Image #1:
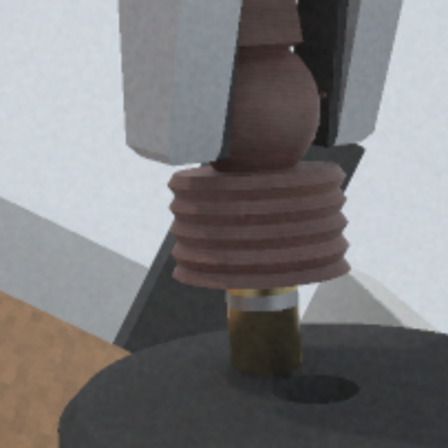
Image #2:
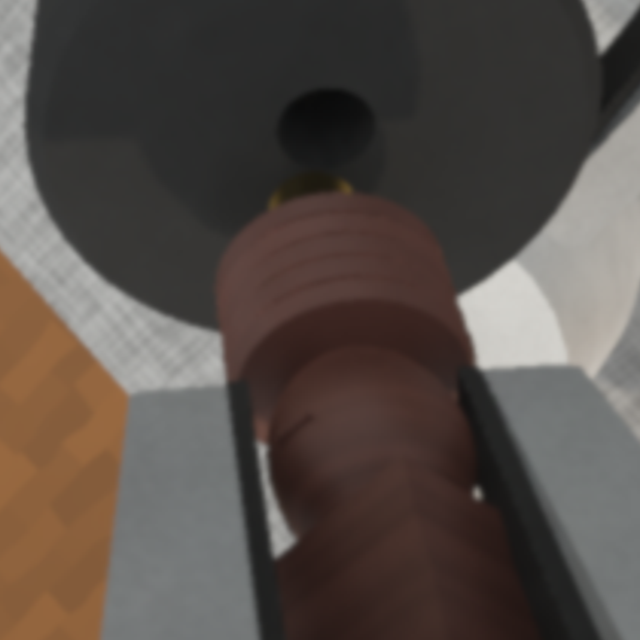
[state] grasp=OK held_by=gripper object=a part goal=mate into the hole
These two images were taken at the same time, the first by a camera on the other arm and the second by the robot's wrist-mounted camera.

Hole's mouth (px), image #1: (314, 388)
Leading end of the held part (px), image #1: (266, 364)
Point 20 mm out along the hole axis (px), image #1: (301, 168)
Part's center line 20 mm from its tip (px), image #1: (254, 159)
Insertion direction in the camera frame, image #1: [0.06, 1.00, 0.03]
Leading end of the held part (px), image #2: (311, 203)
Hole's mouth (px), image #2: (325, 129)
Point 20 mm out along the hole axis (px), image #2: (374, 312)
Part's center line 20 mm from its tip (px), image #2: (355, 397)
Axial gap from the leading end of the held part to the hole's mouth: 1 mm
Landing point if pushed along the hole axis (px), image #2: (310, 198)
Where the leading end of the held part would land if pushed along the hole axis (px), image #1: (266, 370)
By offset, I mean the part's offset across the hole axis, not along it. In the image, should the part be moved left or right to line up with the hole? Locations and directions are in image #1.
Right
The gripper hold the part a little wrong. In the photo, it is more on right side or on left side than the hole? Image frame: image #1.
Left side
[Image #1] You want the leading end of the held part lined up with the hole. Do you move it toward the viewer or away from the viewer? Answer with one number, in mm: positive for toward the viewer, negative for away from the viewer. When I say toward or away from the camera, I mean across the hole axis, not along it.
5
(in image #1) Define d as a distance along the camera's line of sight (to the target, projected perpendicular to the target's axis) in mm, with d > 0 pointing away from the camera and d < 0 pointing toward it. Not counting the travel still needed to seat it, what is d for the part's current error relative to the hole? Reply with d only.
5
